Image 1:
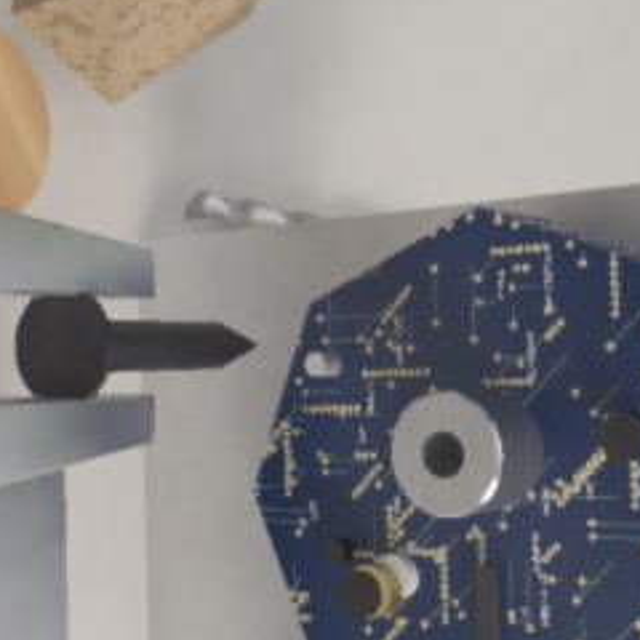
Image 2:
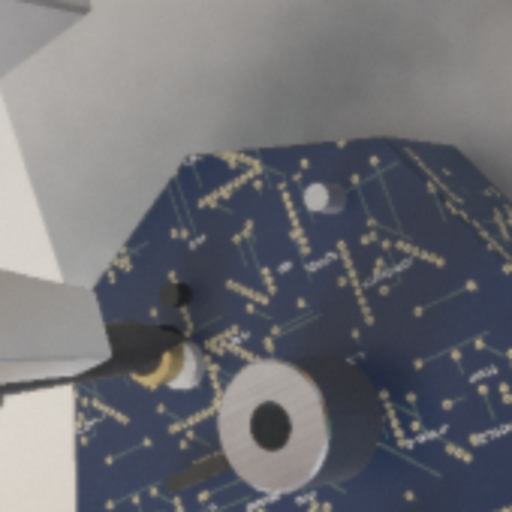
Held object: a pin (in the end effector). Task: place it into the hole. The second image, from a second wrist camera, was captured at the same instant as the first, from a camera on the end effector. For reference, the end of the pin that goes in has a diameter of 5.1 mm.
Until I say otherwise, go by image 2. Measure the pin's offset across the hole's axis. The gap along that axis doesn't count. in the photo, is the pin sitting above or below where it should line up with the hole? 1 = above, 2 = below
1

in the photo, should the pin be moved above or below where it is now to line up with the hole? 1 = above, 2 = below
2

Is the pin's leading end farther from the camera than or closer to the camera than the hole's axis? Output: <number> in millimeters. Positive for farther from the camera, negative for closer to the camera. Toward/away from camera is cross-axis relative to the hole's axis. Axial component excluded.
-11.3

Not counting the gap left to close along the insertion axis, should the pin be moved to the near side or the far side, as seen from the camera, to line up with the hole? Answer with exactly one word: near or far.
far

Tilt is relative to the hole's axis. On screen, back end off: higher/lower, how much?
Lower, 3.8°
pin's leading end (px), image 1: (254, 345)
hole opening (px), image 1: (443, 454)
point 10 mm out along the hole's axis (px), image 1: (401, 459)
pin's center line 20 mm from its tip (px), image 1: (142, 346)
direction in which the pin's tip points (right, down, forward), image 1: [0.56, 0.00, 0.83]
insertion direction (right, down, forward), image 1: [0.62, 0.00, 0.79]
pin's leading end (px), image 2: (179, 338)
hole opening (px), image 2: (270, 426)
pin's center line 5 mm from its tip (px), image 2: (147, 343)
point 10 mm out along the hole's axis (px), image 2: (219, 433)
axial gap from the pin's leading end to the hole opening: 30.0 mm
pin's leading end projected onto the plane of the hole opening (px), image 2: (344, 330)
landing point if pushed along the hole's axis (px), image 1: (395, 345)
